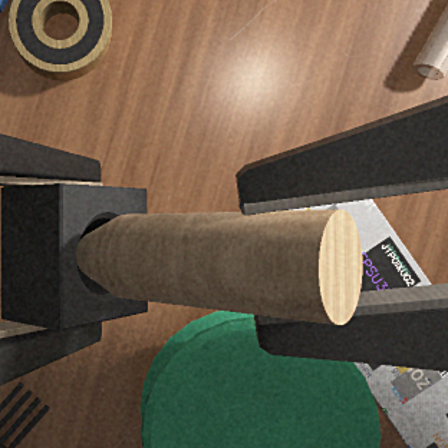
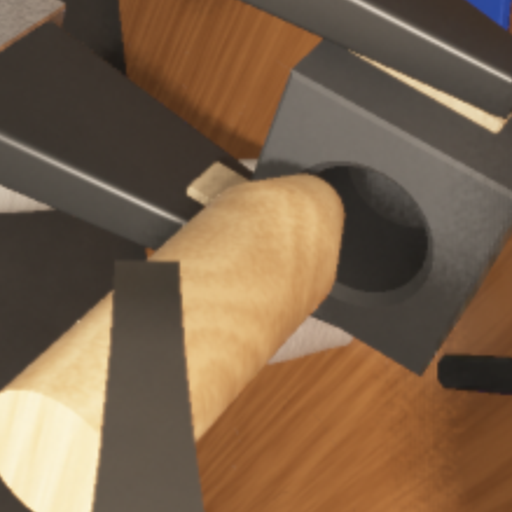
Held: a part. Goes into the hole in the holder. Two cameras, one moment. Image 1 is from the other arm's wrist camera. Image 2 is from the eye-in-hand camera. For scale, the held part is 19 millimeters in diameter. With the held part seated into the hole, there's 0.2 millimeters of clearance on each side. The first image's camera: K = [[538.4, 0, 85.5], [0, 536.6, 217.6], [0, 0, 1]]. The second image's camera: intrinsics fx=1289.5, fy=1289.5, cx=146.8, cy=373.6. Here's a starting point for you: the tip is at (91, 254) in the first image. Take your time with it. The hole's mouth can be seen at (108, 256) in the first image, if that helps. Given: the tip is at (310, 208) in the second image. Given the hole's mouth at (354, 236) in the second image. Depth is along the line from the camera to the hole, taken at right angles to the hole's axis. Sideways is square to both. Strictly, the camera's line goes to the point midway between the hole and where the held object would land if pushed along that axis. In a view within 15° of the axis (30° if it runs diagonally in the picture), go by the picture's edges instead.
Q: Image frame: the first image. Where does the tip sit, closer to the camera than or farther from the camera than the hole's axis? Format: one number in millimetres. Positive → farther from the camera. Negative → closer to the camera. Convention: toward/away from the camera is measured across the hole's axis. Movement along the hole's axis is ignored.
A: -7
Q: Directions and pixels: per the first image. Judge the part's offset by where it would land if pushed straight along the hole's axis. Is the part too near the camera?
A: Yes
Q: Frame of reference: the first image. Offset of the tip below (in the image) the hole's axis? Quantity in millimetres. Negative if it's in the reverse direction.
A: 0
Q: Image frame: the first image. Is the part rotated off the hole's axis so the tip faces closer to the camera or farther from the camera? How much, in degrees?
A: farther, 2 deg
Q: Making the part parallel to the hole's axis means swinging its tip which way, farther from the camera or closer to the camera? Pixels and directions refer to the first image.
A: closer
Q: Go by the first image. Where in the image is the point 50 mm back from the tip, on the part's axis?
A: (293, 264)
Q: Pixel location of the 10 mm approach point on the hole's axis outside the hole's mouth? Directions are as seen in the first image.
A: (140, 258)
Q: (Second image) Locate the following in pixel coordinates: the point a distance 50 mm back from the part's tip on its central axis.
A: (98, 420)
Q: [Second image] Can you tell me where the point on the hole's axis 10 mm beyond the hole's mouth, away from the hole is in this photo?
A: (321, 275)
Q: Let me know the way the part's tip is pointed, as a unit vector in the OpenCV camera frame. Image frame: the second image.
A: [0.54, -0.55, 0.64]
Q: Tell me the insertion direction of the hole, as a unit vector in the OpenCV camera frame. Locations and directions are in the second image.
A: [0.52, -0.57, 0.64]
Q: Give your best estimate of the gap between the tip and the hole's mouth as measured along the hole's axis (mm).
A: 1 mm
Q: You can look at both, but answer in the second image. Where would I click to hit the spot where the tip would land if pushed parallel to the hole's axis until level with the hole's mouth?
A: (312, 206)
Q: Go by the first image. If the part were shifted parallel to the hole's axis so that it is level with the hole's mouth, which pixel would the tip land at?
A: (89, 254)
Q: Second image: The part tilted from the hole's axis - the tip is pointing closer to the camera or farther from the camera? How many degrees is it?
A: 0 deg
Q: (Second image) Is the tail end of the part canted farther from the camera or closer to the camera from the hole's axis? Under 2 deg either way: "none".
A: none
